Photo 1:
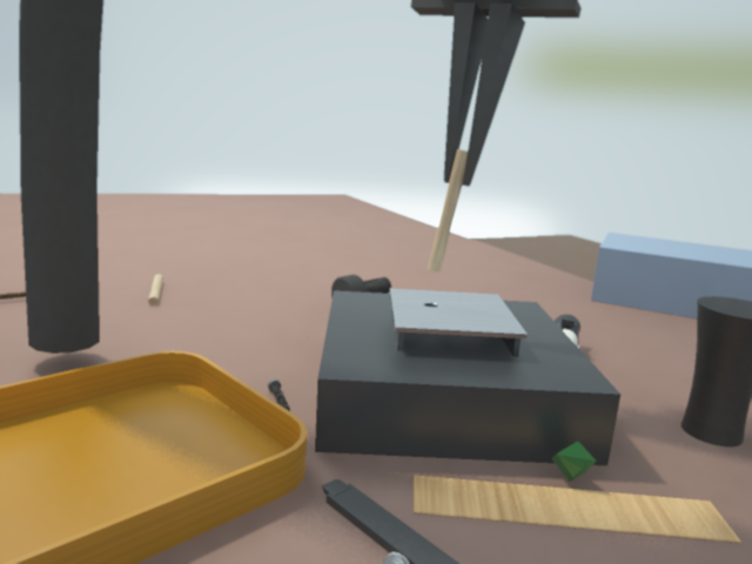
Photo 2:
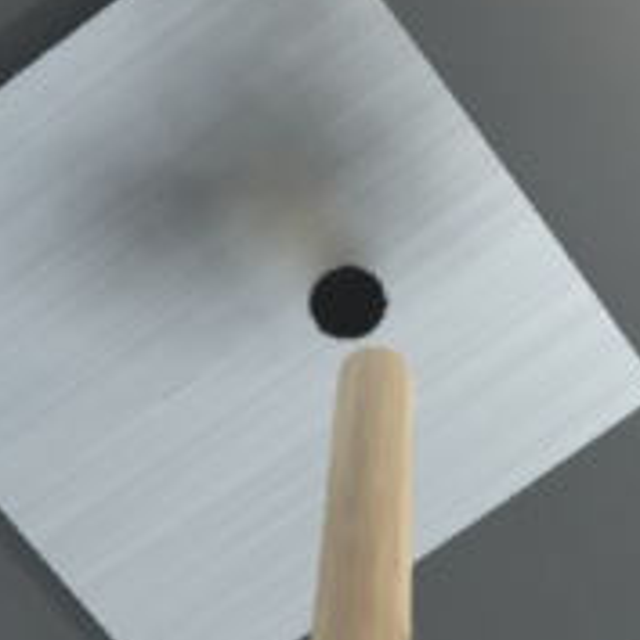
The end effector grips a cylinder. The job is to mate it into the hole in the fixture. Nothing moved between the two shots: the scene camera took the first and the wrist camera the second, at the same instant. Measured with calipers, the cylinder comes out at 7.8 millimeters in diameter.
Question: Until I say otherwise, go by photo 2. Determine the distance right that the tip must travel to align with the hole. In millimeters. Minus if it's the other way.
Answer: -1

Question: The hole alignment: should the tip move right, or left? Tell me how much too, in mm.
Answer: 1 mm left

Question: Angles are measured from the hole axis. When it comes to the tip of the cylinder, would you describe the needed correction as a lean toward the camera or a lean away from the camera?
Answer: Away

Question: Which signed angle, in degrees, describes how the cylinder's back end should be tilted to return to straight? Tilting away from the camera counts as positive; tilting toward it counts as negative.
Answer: -5°

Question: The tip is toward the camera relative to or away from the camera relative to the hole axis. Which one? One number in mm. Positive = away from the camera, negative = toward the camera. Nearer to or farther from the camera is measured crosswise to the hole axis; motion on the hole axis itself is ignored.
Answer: +2
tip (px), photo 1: (433, 270)
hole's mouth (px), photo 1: (430, 304)
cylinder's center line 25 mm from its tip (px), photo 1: (444, 229)
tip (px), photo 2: (375, 380)
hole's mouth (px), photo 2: (348, 304)
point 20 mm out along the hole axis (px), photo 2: (363, 360)
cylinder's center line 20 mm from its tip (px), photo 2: (370, 475)
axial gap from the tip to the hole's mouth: 21 mm
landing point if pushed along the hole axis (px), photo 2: (358, 320)
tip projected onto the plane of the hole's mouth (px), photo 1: (430, 303)

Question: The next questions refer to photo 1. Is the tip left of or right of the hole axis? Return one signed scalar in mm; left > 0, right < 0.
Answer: 0
